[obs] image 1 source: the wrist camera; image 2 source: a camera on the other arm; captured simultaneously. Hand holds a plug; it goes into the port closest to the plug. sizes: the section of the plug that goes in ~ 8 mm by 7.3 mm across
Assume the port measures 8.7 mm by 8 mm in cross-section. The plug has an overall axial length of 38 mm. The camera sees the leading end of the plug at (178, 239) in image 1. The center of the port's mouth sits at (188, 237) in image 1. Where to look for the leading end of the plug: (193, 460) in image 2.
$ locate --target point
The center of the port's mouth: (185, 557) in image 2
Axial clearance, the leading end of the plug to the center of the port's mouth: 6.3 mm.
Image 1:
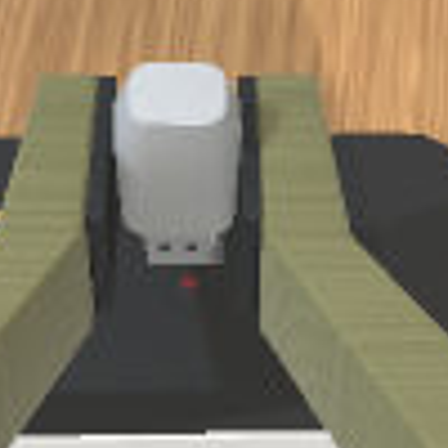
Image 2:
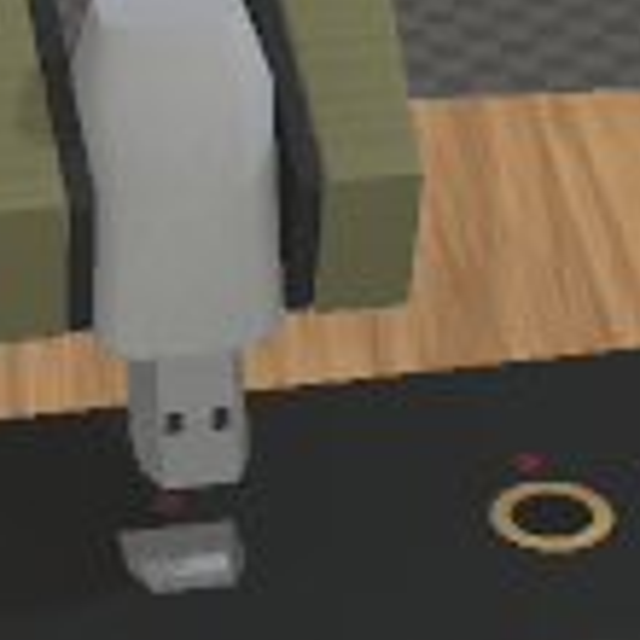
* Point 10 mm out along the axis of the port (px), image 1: (188, 206)
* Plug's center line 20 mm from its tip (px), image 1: (177, 171)
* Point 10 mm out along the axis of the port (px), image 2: (180, 441)
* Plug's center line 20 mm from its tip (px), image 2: (179, 225)
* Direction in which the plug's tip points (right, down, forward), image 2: [0.09, 0.93, 0.36]
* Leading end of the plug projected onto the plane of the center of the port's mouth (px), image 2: (195, 532)
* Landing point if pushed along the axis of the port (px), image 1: (179, 257)

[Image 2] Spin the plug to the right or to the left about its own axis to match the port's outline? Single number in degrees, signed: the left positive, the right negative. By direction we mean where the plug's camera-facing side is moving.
-0.9

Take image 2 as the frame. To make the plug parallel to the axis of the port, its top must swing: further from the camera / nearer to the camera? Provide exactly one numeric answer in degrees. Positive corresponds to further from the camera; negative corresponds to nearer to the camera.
0.1

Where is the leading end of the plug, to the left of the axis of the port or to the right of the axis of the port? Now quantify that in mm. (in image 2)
Right, 0.8 mm

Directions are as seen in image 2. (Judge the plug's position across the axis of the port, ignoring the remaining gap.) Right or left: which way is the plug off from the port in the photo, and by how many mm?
Right, 0.8 mm

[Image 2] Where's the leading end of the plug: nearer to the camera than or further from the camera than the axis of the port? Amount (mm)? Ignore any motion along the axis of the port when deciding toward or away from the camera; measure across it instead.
Further, 3.2 mm

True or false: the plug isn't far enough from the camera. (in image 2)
False
